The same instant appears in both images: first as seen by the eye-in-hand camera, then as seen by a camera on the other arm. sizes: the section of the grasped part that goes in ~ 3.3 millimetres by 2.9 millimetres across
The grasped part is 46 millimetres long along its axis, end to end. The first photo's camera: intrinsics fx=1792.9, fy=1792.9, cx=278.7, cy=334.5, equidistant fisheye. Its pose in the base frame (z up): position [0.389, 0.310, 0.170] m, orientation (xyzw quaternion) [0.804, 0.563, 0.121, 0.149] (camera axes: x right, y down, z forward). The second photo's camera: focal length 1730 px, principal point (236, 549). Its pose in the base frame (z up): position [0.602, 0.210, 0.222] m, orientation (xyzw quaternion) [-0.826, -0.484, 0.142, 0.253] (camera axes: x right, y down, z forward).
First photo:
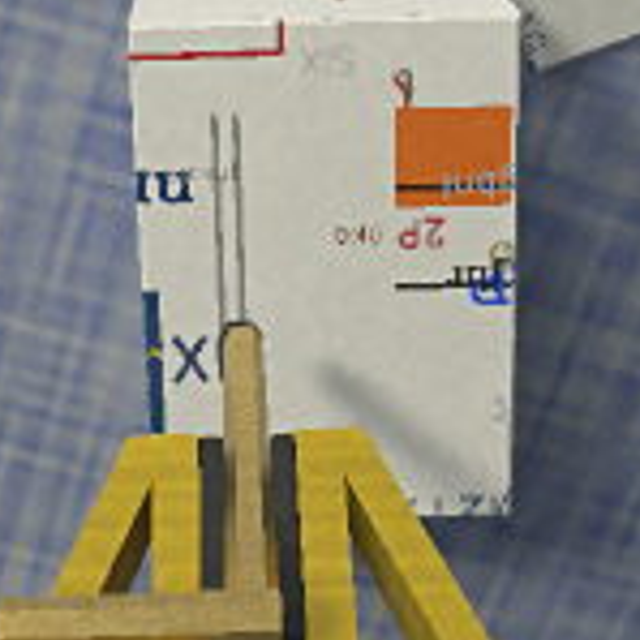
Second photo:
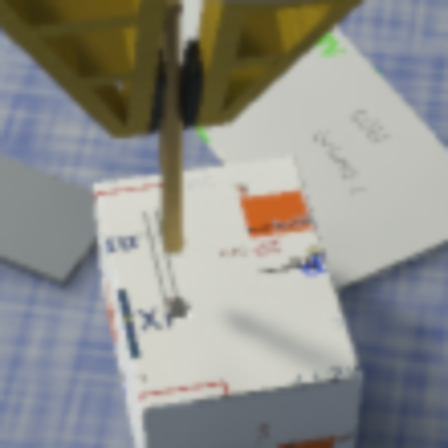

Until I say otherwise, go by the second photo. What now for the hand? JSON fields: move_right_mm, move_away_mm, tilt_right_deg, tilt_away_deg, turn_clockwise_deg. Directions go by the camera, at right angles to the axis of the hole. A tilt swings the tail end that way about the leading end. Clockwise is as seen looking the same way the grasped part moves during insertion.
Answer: {"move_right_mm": 0.4, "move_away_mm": -3.8, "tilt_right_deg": 0, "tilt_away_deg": 0, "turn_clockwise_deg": 0}
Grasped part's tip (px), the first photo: (243, 341)
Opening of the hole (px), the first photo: (242, 342)
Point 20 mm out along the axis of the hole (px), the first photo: (244, 440)
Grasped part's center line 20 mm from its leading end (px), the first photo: (246, 444)
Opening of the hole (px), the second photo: (178, 307)
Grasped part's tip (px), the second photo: (173, 248)
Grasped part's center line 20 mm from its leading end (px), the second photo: (171, 146)
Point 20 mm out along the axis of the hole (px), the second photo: (175, 212)
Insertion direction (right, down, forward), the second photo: [-0.01, 0.55, 0.83]
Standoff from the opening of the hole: 9 mm
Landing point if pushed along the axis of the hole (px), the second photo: (174, 289)
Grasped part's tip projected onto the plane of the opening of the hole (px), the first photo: (242, 302)
